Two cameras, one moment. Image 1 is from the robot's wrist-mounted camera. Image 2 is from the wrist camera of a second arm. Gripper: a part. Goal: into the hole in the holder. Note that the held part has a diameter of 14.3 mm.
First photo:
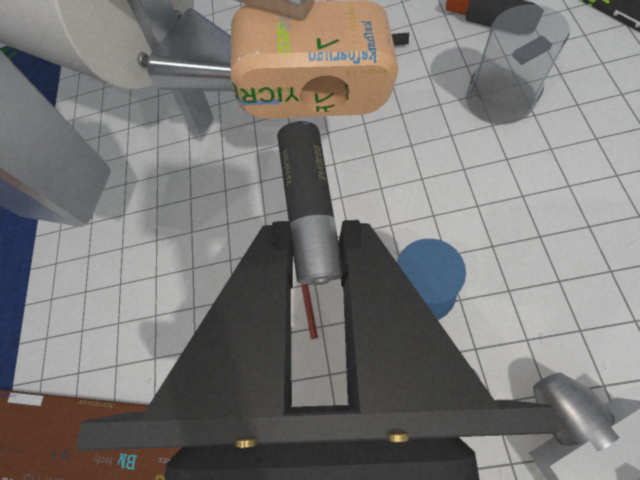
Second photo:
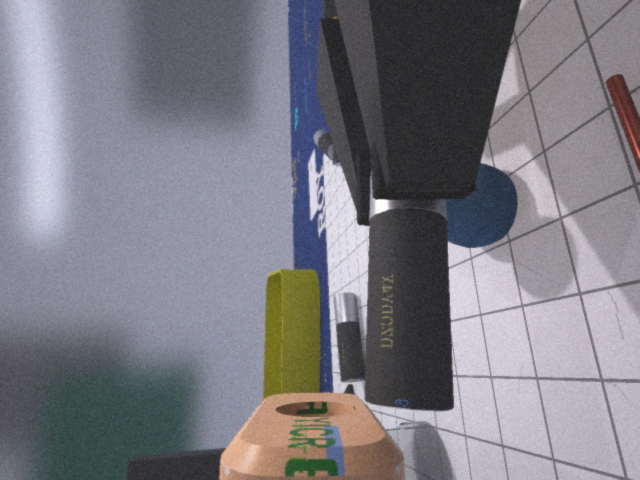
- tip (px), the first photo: [298, 133]
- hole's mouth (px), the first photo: [324, 95]
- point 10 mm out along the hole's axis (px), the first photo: [327, 122]
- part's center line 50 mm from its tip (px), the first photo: [320, 279]
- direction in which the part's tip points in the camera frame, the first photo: [-0.15, -0.95, 0.27]
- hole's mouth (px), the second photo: [315, 408]
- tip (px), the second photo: [408, 405]
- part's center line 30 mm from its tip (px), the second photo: [407, 233]
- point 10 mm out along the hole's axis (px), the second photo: [315, 351]
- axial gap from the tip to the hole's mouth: 1.7 mm
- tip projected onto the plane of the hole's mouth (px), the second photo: [408, 417]
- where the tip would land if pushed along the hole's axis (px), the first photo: [297, 128]
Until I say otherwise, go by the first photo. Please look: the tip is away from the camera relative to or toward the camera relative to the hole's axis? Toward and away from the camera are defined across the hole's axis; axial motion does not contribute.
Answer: away
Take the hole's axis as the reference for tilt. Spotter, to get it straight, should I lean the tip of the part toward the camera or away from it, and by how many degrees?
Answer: Away from the camera, 5°
